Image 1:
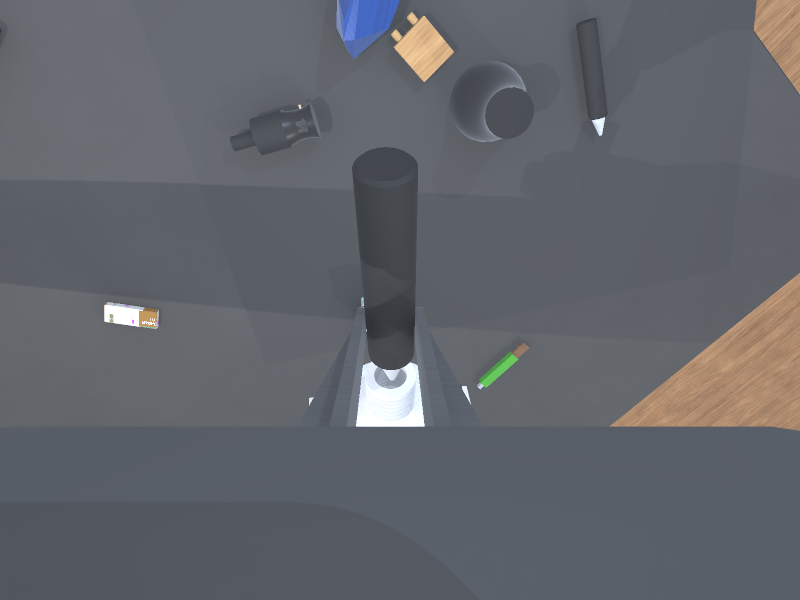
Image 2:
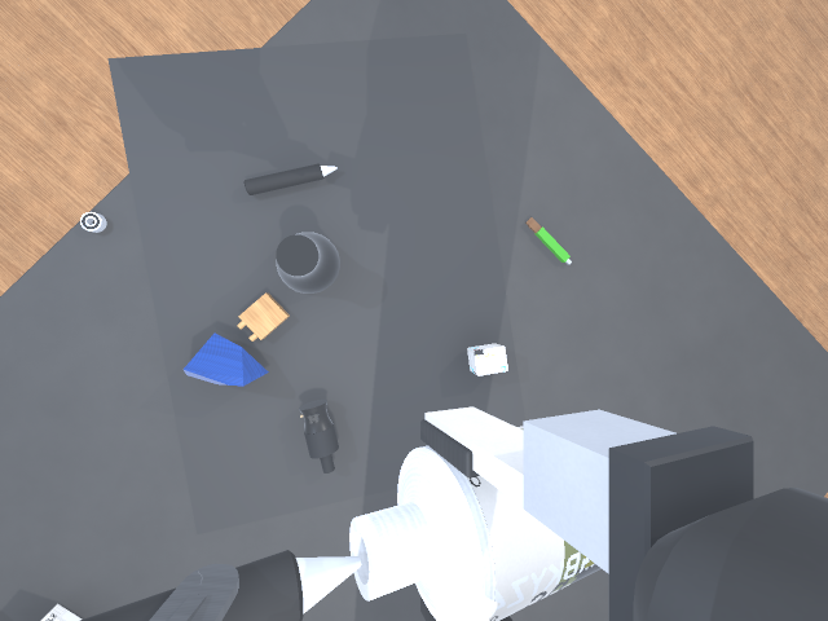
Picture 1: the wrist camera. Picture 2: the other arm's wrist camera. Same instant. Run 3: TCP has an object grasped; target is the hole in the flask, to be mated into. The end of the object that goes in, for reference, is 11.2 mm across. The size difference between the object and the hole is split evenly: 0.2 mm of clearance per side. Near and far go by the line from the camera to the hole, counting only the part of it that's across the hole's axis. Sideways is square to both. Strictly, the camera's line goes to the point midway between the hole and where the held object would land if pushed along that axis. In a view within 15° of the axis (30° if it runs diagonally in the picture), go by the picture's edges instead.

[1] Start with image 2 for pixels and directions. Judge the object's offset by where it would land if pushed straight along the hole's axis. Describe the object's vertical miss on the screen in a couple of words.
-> Too far down
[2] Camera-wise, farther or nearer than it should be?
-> Nearer
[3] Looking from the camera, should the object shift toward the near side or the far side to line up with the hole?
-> Far side
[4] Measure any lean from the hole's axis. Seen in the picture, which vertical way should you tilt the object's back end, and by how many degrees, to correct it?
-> Up, 2°
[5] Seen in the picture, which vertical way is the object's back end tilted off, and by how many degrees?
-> Down, 2°
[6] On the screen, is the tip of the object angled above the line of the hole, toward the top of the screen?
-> Yes
